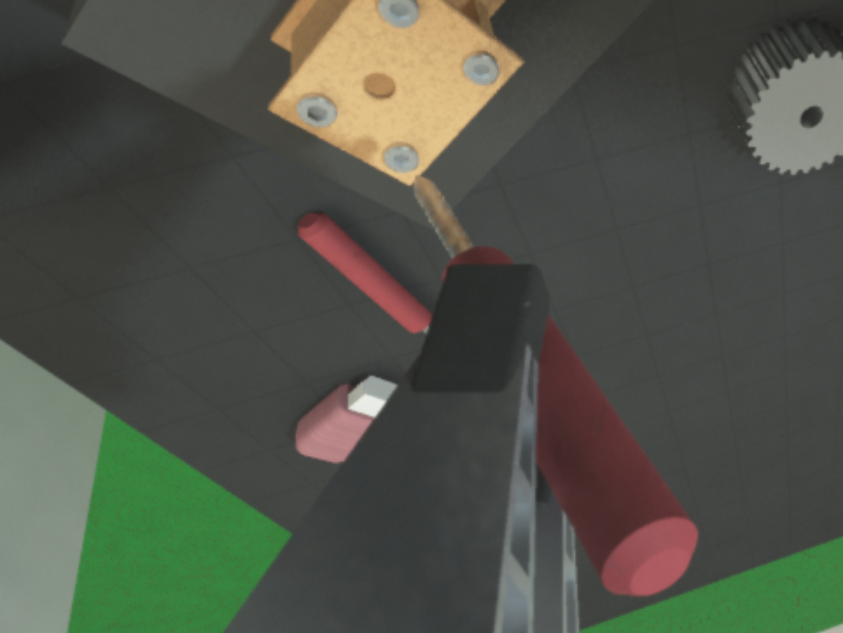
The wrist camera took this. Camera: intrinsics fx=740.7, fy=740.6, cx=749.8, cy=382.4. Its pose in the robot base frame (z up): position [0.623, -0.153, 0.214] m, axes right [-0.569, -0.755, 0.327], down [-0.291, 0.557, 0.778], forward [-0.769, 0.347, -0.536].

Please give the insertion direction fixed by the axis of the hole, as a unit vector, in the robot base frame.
[0.00, 0.00, -1.00]
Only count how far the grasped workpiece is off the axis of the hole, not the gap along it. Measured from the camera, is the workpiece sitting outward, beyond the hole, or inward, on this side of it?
Outward
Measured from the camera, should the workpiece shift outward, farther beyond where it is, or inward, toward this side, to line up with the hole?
Inward
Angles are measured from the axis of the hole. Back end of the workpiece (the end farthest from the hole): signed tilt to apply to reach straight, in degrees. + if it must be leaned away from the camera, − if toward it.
13.5°
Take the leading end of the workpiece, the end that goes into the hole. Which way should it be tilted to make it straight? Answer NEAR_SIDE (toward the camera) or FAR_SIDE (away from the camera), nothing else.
NEAR_SIDE
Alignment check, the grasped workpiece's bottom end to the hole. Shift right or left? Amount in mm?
4.2 mm left
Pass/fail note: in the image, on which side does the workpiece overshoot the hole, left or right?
Right
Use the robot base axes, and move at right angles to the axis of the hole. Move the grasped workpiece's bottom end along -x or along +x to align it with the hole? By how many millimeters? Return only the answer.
6.2 mm +x
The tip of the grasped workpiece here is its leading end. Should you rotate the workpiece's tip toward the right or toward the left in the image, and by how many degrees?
Toward the right, 10.1°
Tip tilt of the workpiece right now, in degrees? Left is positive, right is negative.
+10.1°
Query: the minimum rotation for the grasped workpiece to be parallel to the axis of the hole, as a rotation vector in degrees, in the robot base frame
[-17, 0, 0]
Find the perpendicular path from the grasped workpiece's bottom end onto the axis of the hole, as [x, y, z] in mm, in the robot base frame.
[6.2, -1.1, 0.0]
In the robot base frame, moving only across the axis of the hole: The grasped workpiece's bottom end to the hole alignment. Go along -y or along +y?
-y
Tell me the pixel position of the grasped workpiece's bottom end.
(416, 176)
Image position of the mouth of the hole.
(379, 87)
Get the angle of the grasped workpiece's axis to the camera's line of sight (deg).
26.1
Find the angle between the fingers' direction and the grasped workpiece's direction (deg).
34.0
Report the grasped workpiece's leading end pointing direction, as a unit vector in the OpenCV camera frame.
[-0.53, -0.58, 0.61]
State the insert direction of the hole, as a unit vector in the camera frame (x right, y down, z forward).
[-0.33, -0.78, 0.54]
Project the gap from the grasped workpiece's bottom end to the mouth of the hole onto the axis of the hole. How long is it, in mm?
19.4 mm
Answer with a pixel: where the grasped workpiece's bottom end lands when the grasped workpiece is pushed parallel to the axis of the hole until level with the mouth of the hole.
(407, 111)
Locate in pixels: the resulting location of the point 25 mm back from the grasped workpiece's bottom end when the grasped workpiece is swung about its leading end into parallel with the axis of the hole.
(430, 277)
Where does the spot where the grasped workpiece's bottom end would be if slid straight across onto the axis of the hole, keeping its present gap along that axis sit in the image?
(386, 153)
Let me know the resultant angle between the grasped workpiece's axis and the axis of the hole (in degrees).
16.8
